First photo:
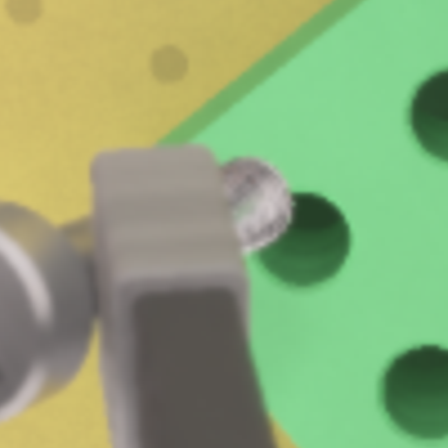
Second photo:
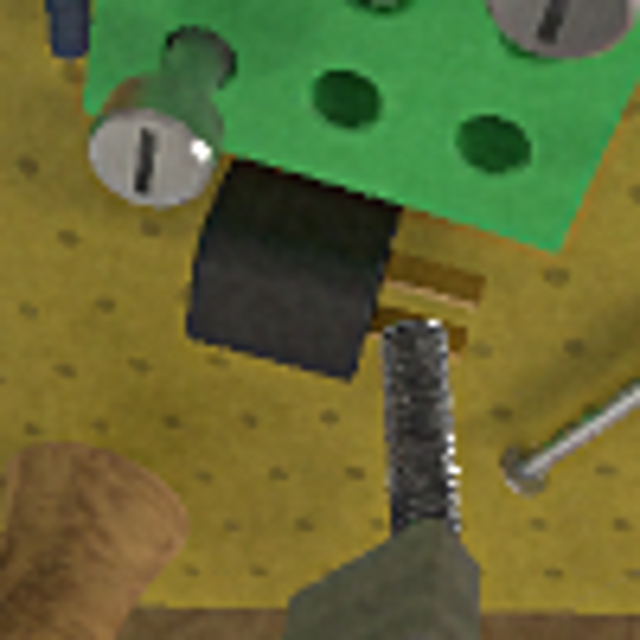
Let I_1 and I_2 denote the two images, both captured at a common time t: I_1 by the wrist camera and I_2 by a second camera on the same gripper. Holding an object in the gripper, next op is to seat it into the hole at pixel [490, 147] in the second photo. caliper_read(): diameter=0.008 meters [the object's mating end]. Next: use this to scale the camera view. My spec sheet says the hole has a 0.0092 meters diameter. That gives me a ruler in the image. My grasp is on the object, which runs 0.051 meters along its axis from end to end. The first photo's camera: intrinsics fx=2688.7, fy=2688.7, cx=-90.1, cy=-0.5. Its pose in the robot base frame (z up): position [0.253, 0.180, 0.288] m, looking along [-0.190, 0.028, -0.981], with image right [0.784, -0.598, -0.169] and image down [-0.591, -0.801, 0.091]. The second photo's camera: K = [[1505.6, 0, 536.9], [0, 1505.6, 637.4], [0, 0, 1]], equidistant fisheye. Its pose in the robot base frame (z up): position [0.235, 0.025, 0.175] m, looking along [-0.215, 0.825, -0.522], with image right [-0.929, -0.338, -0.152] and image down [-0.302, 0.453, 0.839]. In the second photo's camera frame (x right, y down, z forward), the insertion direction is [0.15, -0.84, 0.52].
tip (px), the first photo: (252, 200)
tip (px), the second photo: (413, 333)
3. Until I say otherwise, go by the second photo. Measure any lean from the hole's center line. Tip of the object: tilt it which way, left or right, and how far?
17° to the right
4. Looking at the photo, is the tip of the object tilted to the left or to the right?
To the left.
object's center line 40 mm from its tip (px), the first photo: (26, 293)
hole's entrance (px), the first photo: (302, 240)
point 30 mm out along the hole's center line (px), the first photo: (293, 303)
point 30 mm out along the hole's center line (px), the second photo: (443, 318)
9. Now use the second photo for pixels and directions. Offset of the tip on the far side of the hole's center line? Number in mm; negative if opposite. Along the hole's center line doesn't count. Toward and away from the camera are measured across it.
8
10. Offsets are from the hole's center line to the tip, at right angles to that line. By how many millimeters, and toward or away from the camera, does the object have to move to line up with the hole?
8 mm toward the camera.
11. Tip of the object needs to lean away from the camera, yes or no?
Yes
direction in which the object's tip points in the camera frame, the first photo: [0.52, -0.11, 0.85]
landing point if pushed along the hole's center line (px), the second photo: (455, 188)
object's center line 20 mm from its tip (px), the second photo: (423, 493)
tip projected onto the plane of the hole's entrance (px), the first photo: (263, 155)
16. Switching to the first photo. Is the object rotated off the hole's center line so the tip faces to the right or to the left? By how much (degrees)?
right, 22°
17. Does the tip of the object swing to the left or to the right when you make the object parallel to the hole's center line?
left
